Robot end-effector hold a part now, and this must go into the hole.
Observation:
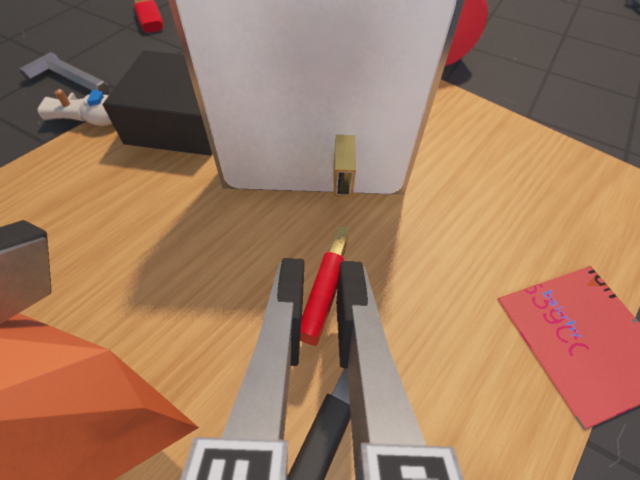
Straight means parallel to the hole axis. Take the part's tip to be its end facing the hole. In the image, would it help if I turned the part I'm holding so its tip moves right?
No
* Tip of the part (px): (343,234)
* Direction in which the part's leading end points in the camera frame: [0.31, -0.83, 0.47]

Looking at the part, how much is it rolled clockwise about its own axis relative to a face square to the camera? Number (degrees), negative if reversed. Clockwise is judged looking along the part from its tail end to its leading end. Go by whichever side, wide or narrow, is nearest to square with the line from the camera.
-6.0
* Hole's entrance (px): (344,183)
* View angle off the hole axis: 47.6°
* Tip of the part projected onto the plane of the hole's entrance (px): (342,200)
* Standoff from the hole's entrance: 17 mm
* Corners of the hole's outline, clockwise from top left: (338,172), (352,172), (349,194), (337,194)

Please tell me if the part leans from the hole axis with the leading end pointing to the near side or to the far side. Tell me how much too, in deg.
Near side, 3.6°
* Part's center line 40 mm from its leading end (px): (309,332)

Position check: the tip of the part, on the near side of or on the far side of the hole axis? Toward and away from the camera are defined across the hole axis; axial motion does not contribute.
Far side

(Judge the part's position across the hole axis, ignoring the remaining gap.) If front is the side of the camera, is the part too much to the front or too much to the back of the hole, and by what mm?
Too much to the back, 10 mm.
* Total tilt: 16.9°
